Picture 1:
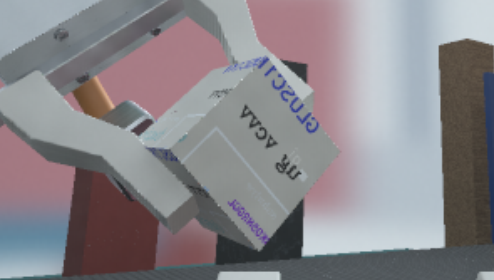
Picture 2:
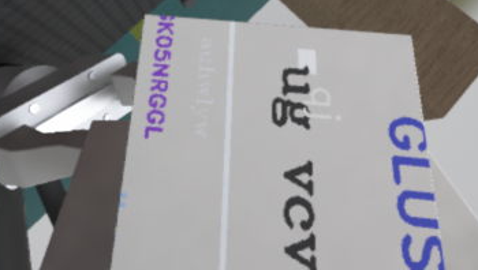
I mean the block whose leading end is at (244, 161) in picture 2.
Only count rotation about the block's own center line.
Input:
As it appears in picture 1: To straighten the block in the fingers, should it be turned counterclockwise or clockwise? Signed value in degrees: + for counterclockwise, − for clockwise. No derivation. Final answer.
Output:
-5
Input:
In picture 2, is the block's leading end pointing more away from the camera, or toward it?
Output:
away
